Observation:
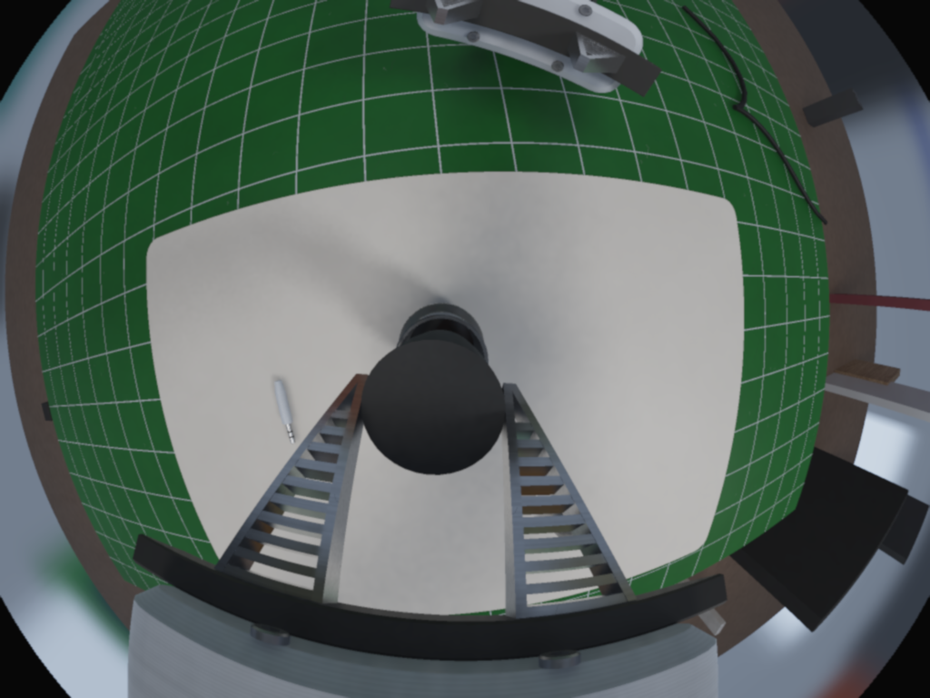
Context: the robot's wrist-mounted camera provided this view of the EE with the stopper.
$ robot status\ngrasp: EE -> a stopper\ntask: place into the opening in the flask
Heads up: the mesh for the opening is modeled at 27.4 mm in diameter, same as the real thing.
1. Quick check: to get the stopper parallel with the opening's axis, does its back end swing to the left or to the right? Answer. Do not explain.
Right
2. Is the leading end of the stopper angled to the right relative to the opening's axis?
Yes
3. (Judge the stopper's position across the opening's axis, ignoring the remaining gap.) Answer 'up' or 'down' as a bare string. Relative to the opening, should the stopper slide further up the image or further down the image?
up
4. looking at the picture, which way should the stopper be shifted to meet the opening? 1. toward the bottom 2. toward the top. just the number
2
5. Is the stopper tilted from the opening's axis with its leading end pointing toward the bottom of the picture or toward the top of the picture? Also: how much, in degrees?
3 degrees up
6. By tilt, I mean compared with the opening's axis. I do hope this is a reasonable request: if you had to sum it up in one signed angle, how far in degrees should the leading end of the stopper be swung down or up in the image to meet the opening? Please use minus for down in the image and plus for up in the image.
-3°
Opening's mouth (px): (441, 362)
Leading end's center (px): (440, 369)
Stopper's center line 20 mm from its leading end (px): (436, 390)
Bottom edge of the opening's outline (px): (441, 404)
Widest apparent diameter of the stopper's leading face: 80 px
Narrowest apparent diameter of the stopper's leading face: 77 px
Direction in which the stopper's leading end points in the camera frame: [-0.03, -0.17, 0.98]
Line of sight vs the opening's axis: 10 degrees
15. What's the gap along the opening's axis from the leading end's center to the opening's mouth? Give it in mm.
Hard to tell from nearly end-on: probably 2 to 13 mm. A look from the side would settle it.
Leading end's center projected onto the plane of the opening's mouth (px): (440, 365)
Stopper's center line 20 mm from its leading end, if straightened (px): (439, 386)
